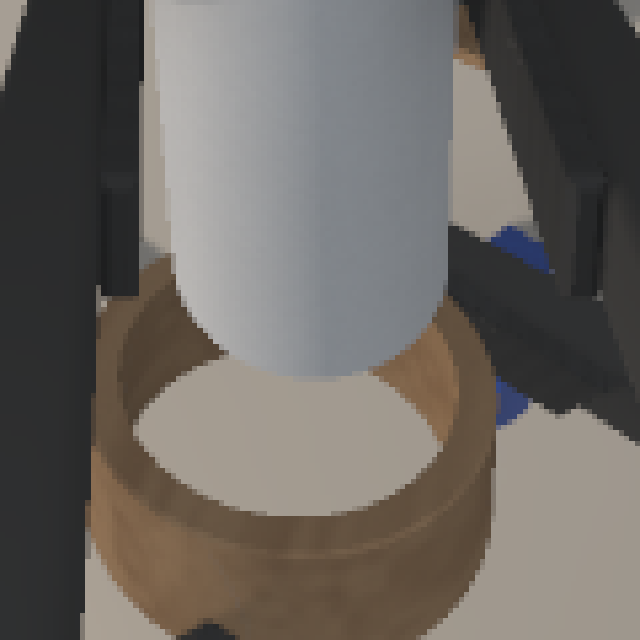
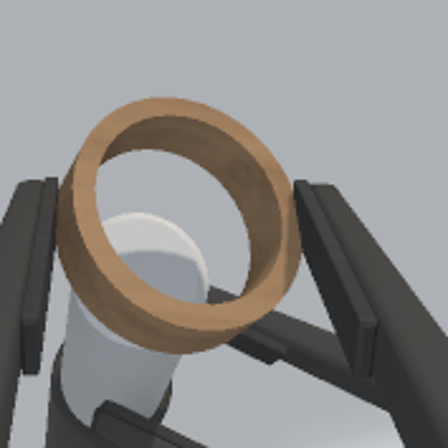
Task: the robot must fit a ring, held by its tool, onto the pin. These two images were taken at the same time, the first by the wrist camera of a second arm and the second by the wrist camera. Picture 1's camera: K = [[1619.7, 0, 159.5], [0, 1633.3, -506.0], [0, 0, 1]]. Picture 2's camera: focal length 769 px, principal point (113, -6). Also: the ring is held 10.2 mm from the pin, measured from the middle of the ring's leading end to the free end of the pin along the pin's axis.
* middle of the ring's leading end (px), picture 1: (286, 370)
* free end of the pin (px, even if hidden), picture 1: (309, 267)
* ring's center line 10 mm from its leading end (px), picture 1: (285, 471)
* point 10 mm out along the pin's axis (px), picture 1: (311, 349)
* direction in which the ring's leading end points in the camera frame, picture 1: [-0.01, -0.97, -0.26]
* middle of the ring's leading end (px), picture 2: (164, 233)
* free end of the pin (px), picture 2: (142, 271)
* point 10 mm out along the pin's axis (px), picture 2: (150, 243)
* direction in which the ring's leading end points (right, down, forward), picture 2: [-0.30, 0.62, 0.72]
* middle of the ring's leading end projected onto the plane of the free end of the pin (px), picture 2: (155, 262)
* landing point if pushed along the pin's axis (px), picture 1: (283, 285)
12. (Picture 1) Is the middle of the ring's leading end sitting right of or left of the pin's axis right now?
left
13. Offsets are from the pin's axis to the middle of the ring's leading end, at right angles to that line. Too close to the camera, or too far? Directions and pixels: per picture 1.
Too close.
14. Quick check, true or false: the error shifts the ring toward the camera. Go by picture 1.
True
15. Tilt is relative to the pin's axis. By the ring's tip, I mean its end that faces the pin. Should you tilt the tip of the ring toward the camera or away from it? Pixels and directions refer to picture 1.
toward
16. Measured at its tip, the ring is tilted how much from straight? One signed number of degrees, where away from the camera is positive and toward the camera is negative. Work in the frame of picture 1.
+12°
